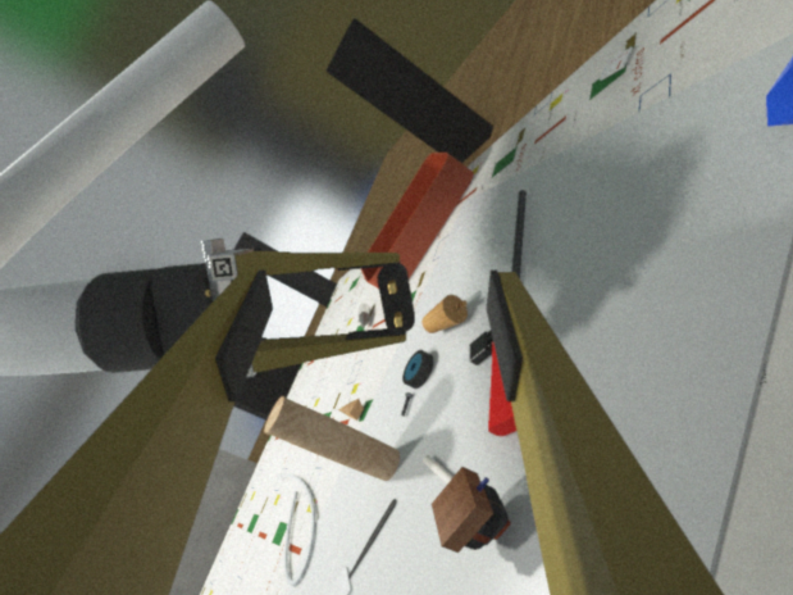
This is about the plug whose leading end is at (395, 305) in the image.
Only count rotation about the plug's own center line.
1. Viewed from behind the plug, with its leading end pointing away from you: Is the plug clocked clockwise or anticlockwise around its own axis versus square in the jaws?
Clockwise

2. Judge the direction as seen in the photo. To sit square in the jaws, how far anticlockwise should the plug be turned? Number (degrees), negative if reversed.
-4.9

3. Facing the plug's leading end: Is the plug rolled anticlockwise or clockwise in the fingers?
Anticlockwise
